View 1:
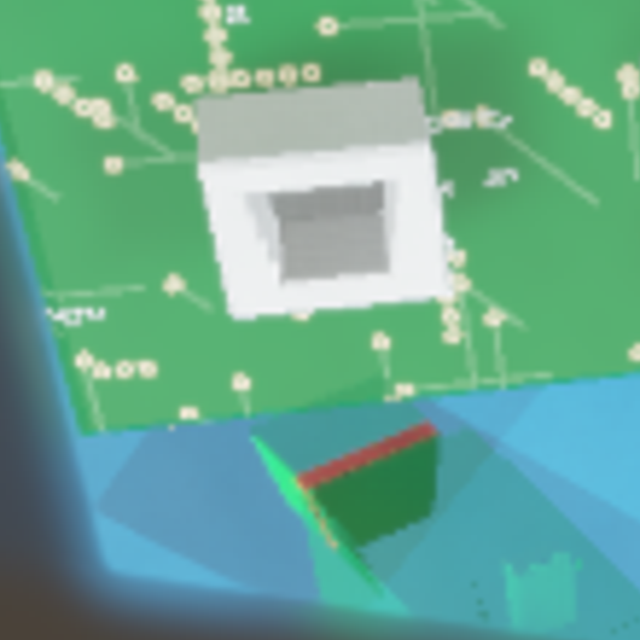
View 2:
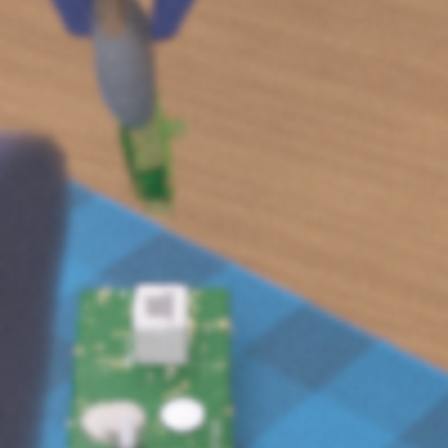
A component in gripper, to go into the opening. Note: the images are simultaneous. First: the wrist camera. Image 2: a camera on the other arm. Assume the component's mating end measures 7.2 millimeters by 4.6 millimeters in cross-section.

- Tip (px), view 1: (320,437)
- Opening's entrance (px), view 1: (330,235)
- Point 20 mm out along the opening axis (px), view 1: (353,431)
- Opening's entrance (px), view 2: (160,305)
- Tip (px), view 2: (159,200)
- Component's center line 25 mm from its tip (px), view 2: (139,116)
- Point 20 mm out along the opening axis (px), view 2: (156,210)
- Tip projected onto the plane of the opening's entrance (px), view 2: (163,300)
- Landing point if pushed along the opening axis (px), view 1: (298,228)
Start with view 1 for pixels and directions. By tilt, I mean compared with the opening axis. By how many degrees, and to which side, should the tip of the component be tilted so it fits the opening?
26° to the right
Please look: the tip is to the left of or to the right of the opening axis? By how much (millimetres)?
1.6 mm left
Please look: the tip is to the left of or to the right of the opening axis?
Left
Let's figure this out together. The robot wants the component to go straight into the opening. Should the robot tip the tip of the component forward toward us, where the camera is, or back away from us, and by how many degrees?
Back away from us, 4 degrees.
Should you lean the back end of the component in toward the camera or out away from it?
toward
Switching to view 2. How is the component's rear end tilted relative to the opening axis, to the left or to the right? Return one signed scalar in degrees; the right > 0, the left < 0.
-6
